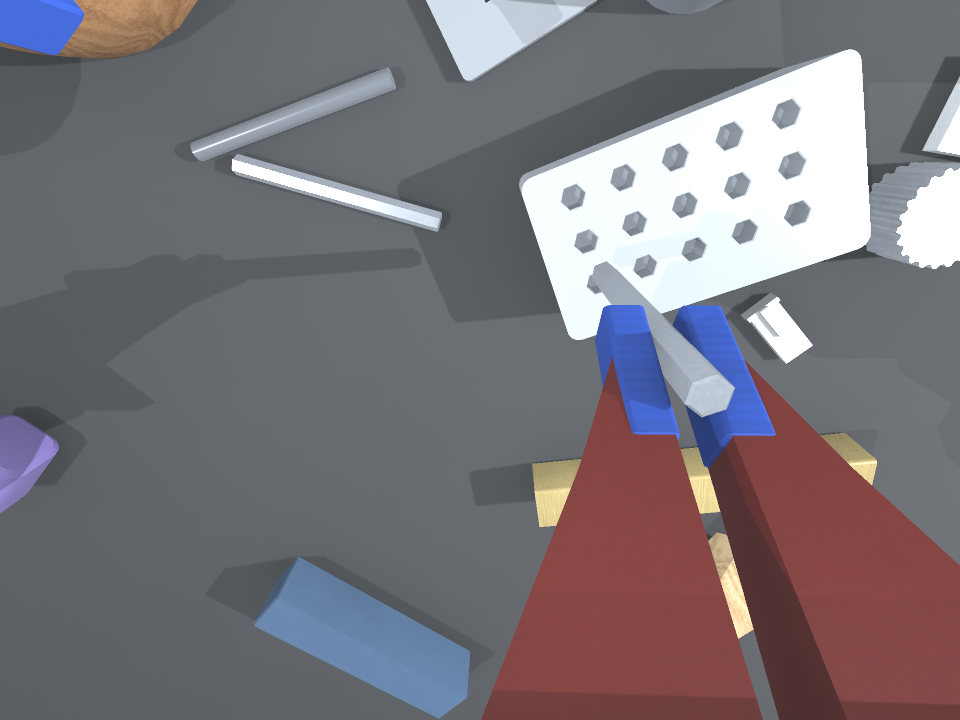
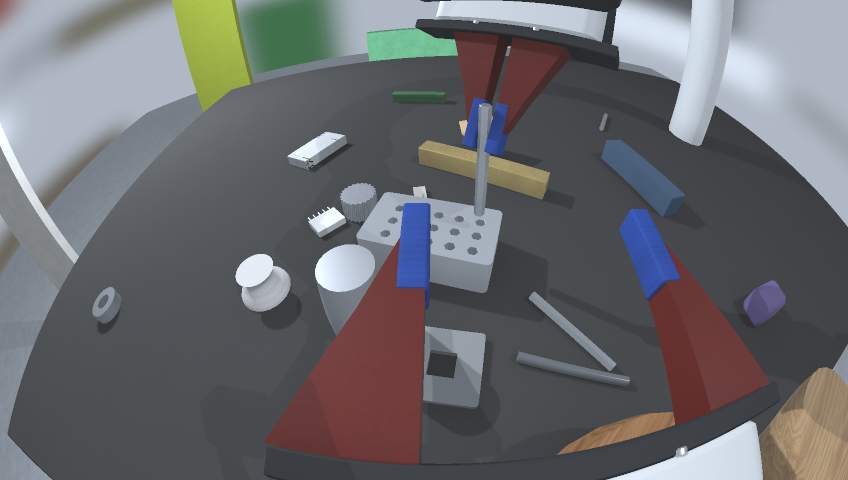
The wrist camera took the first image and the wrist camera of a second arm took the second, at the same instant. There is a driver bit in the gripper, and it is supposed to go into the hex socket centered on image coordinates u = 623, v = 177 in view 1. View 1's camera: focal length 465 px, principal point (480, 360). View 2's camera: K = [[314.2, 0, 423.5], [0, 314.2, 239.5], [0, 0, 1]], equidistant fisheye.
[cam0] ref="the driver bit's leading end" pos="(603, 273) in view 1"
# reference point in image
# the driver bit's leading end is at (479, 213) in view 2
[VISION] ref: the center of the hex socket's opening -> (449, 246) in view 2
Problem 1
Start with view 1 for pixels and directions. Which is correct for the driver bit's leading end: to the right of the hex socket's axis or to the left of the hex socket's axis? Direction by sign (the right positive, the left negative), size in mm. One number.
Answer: -5.4
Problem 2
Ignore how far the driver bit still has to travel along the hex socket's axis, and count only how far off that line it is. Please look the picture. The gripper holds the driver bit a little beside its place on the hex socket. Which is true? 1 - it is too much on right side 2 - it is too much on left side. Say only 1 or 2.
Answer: 2
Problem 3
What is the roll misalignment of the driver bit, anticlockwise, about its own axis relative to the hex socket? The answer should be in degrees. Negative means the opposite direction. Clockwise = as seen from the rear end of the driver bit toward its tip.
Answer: 2
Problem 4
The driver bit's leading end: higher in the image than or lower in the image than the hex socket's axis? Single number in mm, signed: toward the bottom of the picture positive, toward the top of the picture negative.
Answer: 24.4
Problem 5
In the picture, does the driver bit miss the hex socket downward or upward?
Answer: It misses downward in the picture.
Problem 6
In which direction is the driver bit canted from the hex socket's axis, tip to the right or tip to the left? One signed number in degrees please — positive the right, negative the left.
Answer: -1
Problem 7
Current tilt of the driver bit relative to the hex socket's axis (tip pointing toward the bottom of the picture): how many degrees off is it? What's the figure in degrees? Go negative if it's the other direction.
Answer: 0
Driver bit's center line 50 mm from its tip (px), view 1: (658, 337)
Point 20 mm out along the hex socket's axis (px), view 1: (641, 182)
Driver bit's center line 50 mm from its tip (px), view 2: (483, 144)
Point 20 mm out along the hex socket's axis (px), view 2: (450, 222)
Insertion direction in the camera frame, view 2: [0.04, 0.71, 0.70]
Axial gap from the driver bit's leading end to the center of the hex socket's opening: 12.9 mm
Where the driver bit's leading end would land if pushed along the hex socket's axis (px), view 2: (477, 228)
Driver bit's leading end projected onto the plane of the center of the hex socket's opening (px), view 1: (595, 262)
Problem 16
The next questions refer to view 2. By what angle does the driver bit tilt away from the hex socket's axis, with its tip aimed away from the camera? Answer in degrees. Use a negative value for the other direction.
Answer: 0
